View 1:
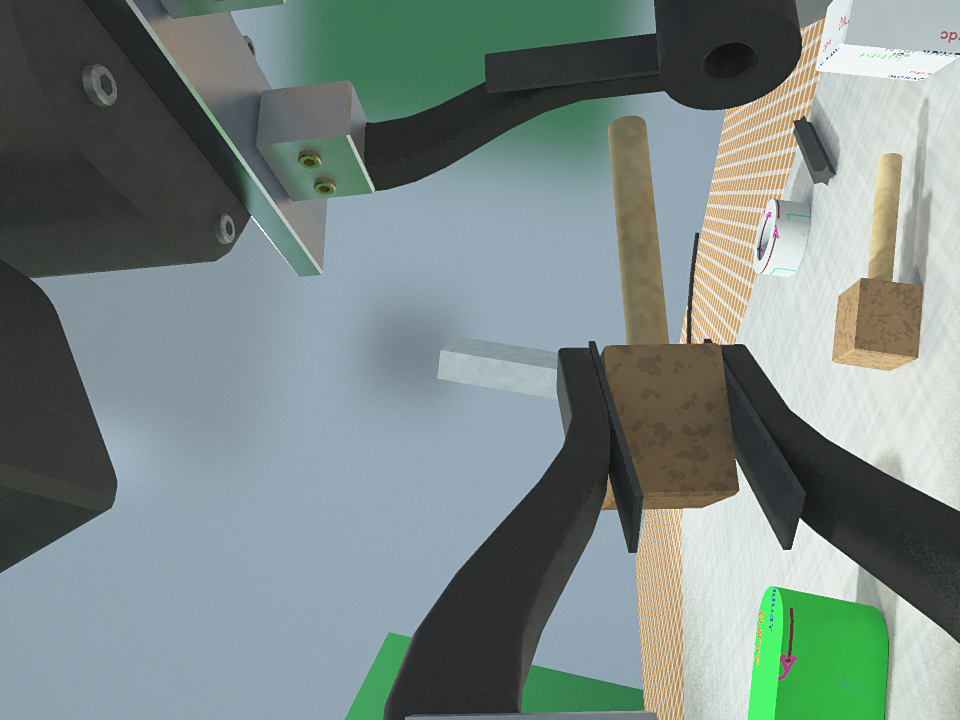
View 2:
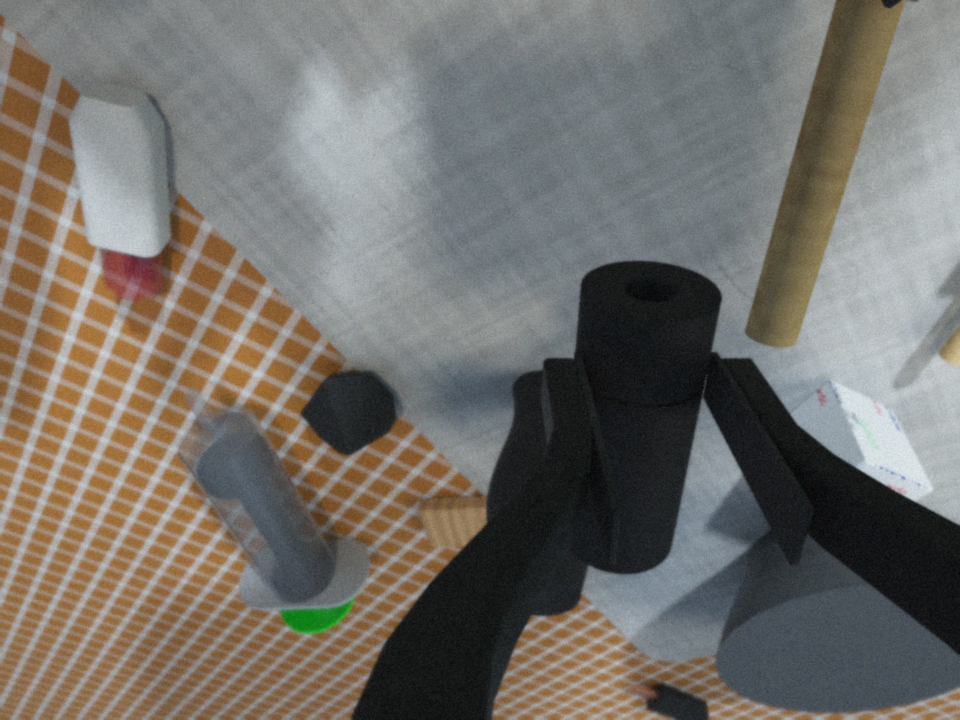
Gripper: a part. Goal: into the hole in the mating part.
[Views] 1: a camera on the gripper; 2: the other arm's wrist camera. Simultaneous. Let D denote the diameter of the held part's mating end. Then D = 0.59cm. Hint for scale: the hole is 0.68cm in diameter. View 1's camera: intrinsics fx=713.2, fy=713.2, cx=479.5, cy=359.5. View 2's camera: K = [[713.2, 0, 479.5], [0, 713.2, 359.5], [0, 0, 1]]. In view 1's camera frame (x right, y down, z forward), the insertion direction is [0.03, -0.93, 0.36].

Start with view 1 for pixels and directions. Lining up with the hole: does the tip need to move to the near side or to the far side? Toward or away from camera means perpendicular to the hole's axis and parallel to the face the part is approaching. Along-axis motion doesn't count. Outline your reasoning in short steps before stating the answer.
View 1: tip at (627, 127), hole at (728, 64)
View 2: tip at (770, 335), hole at (650, 288)
Let g be the gap along the axis, d the offset away from view 1's camera, and s the offset to the right in view 1
s ≈ -15.1 mm
In view 1 it looks 5.5 mm out along the axis: 0.74 g + 0.66 d + 0.06 s = 5.5
In view 2 it looks 14.7 mm across the axis (right is positive): 0.91 d - 0.42 s = 14.7
Solving: g = 0.5 mm, d = 9.2 mm
Final answer: near side
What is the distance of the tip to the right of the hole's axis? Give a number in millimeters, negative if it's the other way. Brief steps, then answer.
Tip at (627, 127), hole at (728, 64)
Gap along the axis ≈ 0.3 mm
Pushed straight in, it lands at (626, 125)
Its miss has a component of 106.9 px left
Scale that way ≈ 7.08 px/mm
Offset = 106.9 / 7.08 = 15.1 mm
Final answer: -15.1
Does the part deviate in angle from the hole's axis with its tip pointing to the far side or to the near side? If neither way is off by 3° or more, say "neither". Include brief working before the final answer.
If it were straight, the part would be seen about 51° from end-on
It's seen about 55° from end-on
Its rear end leans 55 - 51 = 4° to the far side, so its tip points to the near side
Final answer: near side
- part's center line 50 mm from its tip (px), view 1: (657, 441)
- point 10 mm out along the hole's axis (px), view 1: (735, 122)
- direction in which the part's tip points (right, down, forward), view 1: [-0.02, -0.95, 0.31]
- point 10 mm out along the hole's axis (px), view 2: (660, 219)
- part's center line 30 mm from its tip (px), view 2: (849, 69)
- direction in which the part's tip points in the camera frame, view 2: [-0.06, 0.87, 0.49]
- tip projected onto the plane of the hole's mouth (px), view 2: (769, 338)
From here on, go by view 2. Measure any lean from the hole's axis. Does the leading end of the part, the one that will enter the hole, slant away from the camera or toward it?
toward
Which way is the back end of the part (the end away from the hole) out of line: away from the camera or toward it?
Away from the camera
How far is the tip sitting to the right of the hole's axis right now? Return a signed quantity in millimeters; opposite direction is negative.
+15.5
